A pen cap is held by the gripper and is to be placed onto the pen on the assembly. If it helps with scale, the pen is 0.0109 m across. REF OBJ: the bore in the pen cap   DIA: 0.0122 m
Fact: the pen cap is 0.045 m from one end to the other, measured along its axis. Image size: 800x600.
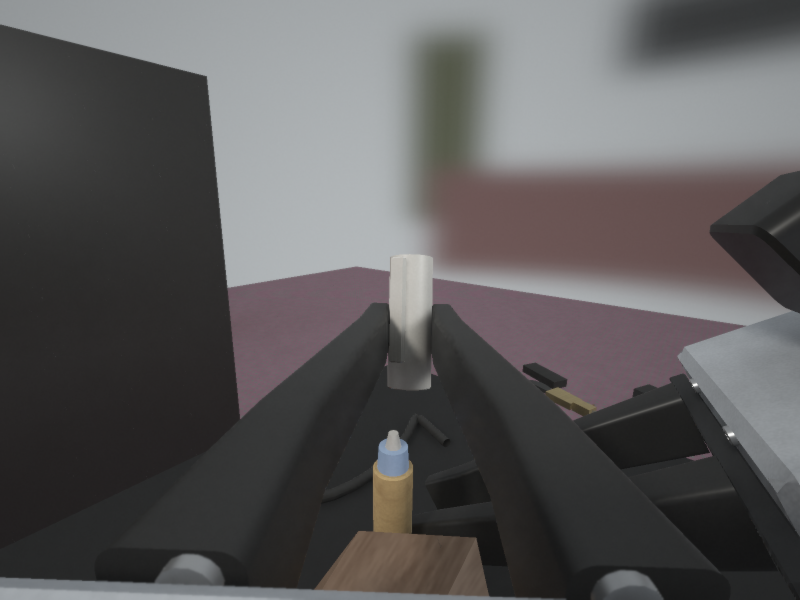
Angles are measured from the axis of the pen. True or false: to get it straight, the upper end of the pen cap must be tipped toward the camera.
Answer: True
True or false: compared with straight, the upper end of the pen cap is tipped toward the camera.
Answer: False
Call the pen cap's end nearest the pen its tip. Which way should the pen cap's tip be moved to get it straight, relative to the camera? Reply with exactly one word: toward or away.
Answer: away
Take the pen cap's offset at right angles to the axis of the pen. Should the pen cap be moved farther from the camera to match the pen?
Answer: No
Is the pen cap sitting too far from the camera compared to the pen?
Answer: Yes
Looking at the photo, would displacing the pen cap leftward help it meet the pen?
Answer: Yes
